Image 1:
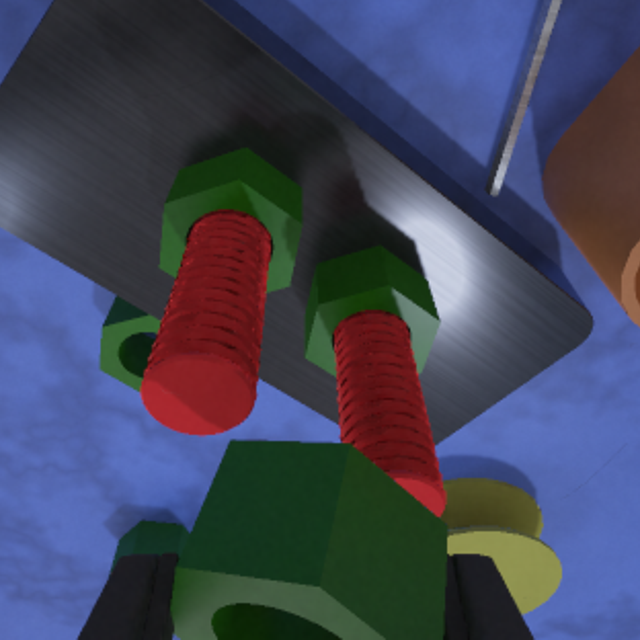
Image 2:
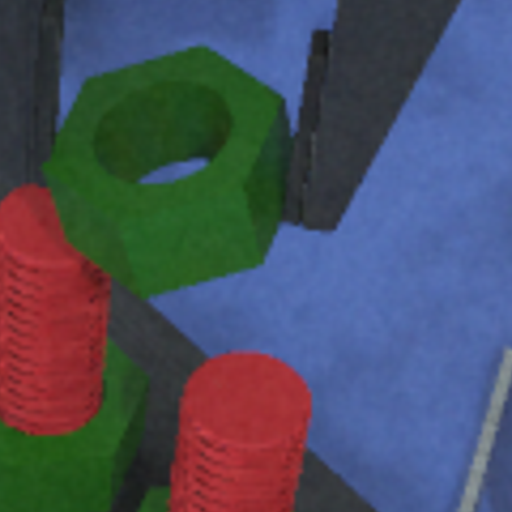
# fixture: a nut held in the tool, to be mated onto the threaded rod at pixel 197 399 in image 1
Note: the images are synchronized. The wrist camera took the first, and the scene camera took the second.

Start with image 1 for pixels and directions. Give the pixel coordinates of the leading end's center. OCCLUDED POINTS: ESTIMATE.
(323, 512)
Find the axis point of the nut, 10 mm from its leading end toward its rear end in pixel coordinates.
(300, 610)
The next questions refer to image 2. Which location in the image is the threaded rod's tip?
(55, 220)
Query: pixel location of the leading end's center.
(183, 210)
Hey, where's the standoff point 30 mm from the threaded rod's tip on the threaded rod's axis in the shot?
(65, 45)
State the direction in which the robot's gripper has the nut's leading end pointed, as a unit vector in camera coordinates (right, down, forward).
[0.28, 0.57, 0.77]
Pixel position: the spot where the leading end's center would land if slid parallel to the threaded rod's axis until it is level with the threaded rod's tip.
(176, 272)
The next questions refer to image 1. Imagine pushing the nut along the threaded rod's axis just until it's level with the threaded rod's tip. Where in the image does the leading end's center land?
(321, 427)
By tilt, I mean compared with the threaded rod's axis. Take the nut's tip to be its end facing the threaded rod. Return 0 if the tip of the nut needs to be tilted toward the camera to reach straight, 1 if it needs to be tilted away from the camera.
1
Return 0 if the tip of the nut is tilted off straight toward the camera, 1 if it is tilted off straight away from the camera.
0
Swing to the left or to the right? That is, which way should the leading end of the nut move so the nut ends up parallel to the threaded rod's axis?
left
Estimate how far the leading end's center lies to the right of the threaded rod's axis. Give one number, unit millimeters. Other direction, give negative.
17.1
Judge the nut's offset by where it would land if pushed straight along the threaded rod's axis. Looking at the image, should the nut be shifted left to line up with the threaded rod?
Yes
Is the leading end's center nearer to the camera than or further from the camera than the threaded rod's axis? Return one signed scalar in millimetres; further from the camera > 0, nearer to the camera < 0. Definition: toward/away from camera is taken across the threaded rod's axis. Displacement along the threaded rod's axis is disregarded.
4.0
